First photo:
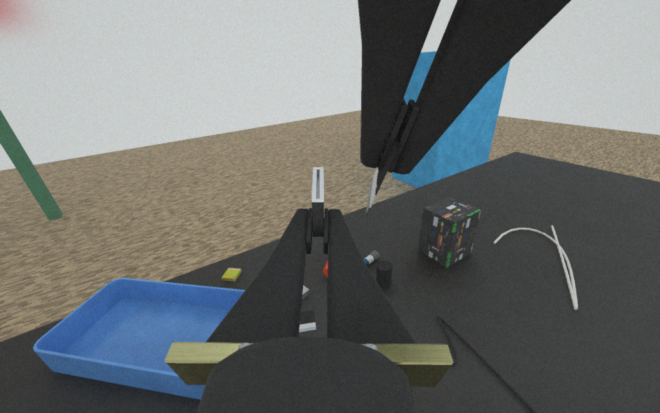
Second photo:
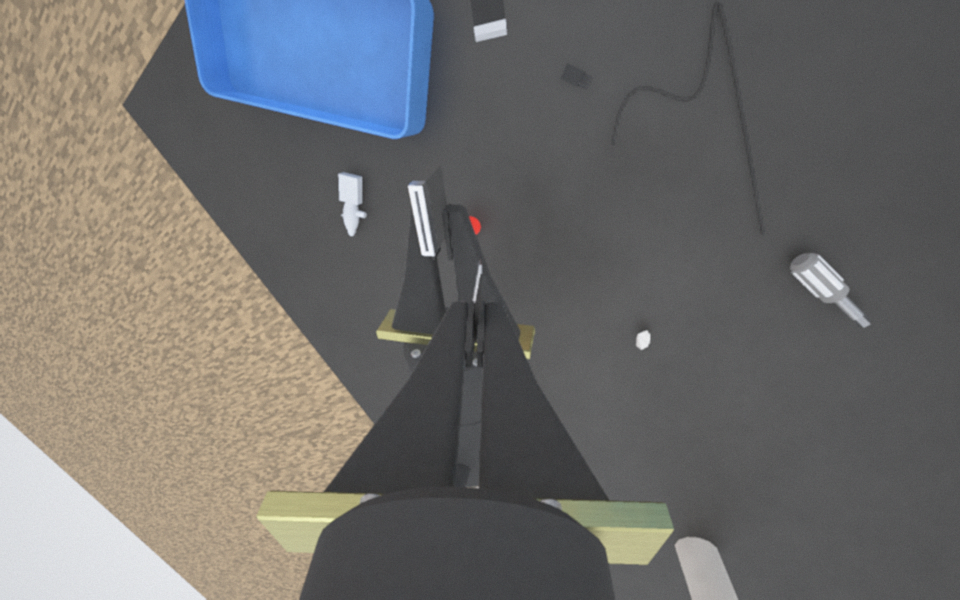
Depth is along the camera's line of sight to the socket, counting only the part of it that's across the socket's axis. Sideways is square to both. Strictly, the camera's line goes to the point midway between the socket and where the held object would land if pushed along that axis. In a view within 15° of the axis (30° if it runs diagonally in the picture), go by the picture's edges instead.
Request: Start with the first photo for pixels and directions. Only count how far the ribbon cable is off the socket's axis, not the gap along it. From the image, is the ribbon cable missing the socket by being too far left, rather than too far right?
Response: No
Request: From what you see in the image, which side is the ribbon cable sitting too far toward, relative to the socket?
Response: The right
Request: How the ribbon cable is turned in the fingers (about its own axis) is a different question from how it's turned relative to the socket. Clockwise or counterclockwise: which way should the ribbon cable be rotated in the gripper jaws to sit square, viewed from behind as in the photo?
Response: Counterclockwise
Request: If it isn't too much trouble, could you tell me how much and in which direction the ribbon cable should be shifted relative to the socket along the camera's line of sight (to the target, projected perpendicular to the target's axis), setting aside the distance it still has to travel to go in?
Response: 21.4 mm away from the camera
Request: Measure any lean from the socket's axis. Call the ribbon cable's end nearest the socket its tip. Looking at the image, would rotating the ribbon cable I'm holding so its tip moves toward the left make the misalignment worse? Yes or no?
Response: Yes
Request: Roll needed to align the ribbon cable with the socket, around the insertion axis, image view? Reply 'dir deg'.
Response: ccw 13
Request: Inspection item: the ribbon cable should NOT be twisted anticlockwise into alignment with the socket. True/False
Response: False
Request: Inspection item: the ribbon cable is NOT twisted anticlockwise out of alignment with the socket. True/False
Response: True
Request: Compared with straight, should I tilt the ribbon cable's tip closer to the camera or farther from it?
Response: Farther from the camera.
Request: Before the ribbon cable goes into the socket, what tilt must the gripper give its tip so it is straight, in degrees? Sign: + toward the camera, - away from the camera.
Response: -2°
